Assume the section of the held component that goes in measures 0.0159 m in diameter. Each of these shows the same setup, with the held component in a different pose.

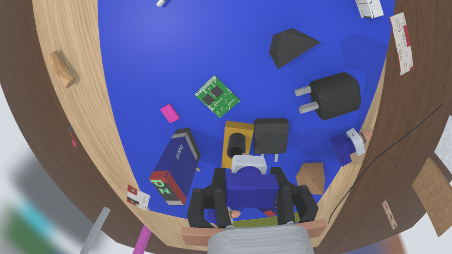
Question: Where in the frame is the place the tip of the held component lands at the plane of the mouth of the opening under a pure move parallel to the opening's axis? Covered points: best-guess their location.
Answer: [245, 149]

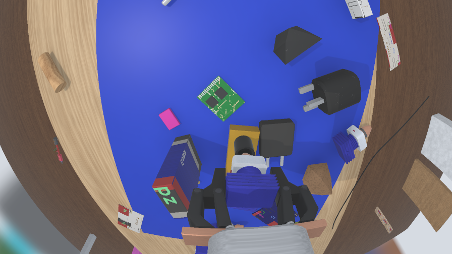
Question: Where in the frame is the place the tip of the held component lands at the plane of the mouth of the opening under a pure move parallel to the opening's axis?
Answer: [244, 155]

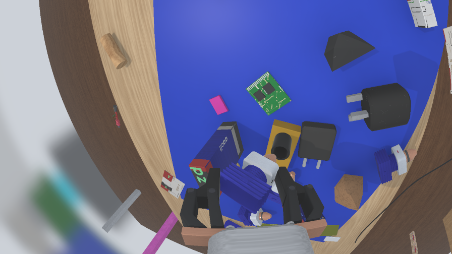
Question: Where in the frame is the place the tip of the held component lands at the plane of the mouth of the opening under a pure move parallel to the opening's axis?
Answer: [275, 149]

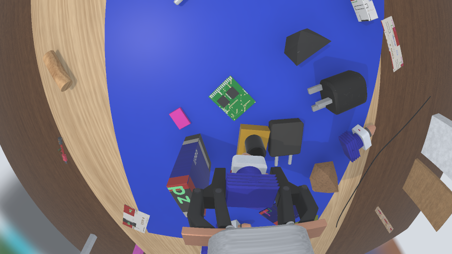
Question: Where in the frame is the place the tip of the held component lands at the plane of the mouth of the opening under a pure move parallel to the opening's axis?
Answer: [244, 153]

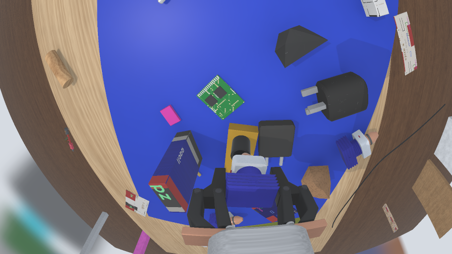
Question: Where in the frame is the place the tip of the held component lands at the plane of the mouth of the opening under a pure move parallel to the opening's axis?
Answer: [245, 155]

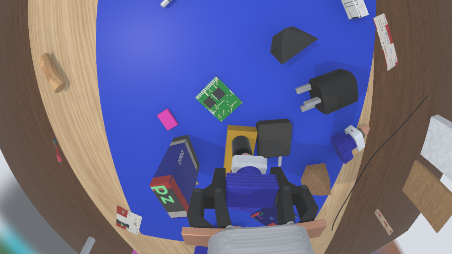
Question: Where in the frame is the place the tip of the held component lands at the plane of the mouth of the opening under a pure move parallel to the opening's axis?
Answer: [244, 154]
